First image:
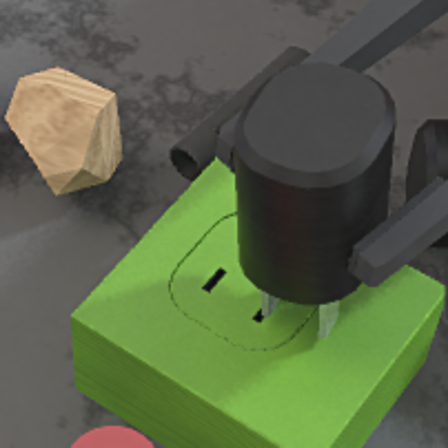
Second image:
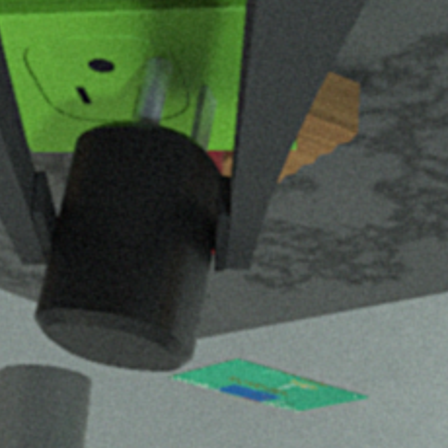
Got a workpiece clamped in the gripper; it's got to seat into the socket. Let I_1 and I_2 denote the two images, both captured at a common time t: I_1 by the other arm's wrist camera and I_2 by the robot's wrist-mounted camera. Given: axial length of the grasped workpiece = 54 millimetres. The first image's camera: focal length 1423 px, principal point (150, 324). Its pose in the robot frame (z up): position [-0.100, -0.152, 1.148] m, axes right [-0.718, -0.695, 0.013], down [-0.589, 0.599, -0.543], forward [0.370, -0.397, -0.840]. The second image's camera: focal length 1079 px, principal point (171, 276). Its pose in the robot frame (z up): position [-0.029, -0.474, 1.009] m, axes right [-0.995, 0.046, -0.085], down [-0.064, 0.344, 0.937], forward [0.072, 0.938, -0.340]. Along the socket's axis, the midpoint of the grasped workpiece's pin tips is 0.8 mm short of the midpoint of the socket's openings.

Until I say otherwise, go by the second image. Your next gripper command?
Swing the workpiece's rear end 6 degrees right, pivoting on its tip. Roll it 8 degrees clockwise, as seen from its rear end. Shift the workpiece 11.7 mm left and 5.5 mm away from the camera. Then push it straight in.
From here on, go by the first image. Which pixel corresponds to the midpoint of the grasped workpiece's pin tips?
(310, 299)
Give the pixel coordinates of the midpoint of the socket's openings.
(253, 278)
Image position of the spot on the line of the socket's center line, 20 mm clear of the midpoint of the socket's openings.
(260, 221)
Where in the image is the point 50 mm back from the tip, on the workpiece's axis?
(314, 131)
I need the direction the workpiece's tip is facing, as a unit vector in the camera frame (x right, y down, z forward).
[0.08, 0.59, 0.81]
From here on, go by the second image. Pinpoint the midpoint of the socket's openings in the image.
(108, 81)
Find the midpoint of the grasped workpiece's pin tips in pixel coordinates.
(170, 78)
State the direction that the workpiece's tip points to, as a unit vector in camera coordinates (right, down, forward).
[0.19, -0.93, 0.31]
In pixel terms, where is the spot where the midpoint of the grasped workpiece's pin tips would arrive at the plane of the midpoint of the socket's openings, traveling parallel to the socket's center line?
(170, 74)
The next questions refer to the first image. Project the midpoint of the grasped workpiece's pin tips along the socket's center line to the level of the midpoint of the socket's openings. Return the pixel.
(310, 301)
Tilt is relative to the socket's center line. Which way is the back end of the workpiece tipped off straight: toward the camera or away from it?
The back end is tipped away from the camera.
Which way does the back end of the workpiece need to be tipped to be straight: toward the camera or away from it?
The back end needs to be tipped toward the camera.
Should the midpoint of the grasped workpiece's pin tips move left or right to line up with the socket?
left
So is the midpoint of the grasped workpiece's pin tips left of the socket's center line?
no
